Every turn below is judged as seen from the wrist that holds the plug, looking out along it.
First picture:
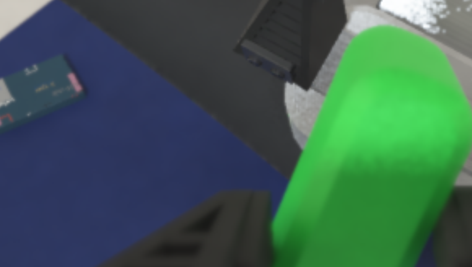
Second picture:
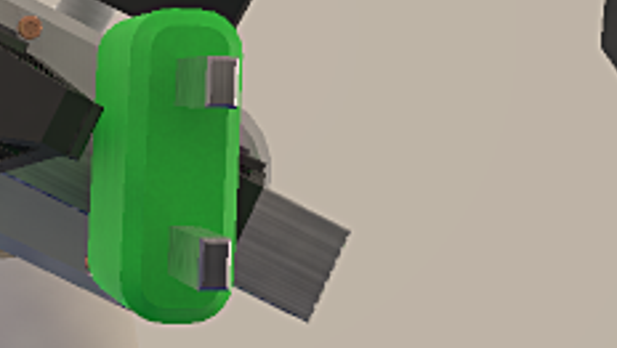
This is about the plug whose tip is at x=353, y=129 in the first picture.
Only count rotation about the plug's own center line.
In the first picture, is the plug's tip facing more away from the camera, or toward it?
away

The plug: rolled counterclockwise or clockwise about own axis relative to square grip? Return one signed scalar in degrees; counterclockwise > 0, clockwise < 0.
-24
